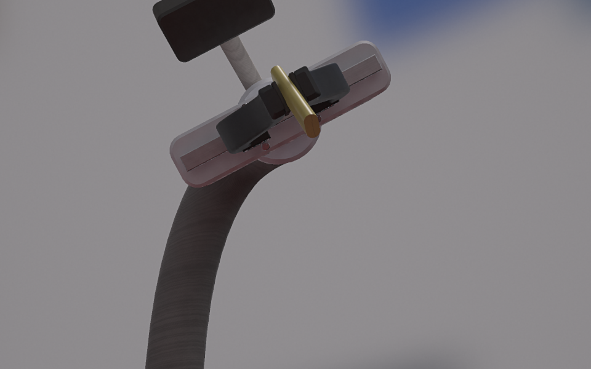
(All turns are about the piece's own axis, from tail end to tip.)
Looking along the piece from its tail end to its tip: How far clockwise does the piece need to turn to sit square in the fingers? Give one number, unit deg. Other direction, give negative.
10
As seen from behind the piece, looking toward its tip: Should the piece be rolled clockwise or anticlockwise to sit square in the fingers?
Clockwise
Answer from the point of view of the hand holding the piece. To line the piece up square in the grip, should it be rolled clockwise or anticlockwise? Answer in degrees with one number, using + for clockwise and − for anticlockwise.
10
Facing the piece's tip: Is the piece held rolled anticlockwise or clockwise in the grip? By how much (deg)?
10° clockwise
